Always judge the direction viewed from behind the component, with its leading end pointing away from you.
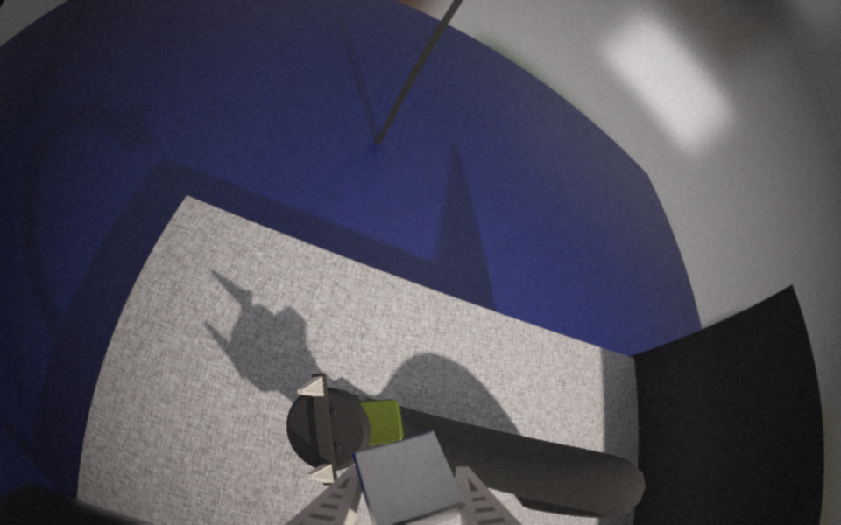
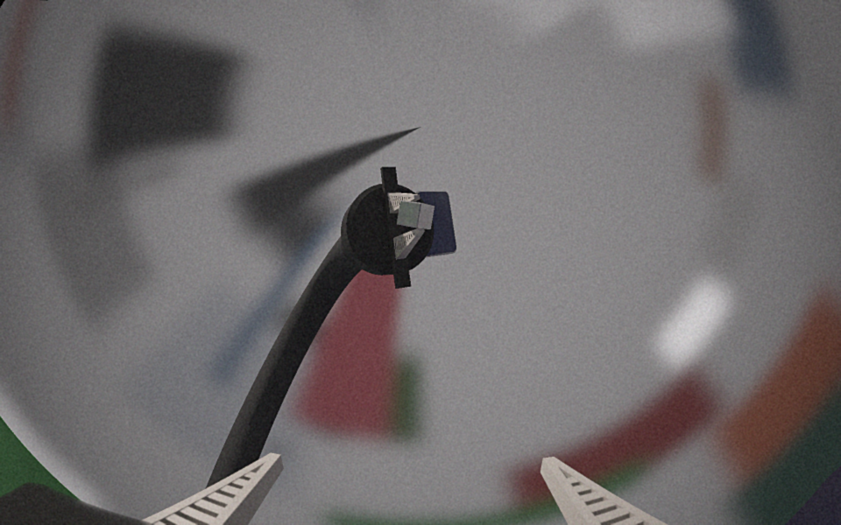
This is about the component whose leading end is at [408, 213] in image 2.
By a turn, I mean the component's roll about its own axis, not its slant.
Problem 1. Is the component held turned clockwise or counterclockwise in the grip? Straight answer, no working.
Counterclockwise
